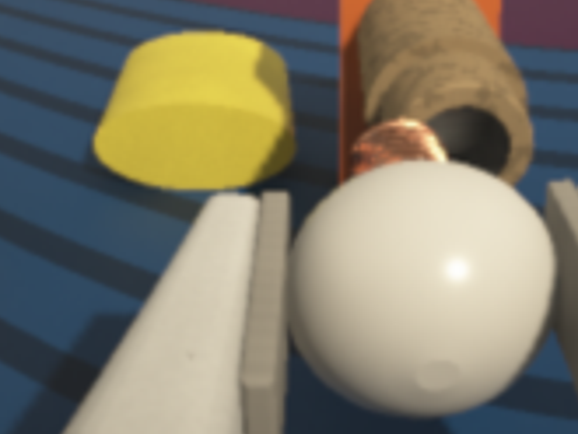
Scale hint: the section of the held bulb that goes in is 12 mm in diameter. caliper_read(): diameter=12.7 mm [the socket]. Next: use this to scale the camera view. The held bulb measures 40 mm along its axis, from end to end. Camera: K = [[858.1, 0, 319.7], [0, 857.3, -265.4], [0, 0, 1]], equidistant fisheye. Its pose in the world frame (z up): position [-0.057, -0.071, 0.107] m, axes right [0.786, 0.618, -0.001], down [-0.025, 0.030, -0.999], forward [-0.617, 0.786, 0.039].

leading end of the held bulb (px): [398, 160]
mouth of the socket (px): [461, 151]
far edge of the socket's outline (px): [471, 192]
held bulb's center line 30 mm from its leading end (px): [425, 306]
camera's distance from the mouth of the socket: 11.1 cm
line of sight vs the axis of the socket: 27°
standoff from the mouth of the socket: 1 mm
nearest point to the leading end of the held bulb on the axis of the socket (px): [462, 155]
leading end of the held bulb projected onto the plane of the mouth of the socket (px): [397, 155]
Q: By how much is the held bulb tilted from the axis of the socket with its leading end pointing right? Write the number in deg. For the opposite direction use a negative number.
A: 0
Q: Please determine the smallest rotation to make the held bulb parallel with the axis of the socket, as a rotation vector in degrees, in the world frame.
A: [-2, -1, -1]
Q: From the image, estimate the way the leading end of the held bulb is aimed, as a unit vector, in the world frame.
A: [-0.62, 0.79, 0.04]
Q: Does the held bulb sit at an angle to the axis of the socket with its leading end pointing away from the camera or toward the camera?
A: toward
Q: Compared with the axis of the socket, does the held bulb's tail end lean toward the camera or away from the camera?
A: away
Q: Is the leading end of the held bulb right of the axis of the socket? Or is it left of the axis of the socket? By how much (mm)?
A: left, 8 mm
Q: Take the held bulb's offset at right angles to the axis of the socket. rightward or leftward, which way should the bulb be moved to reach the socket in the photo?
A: rightward
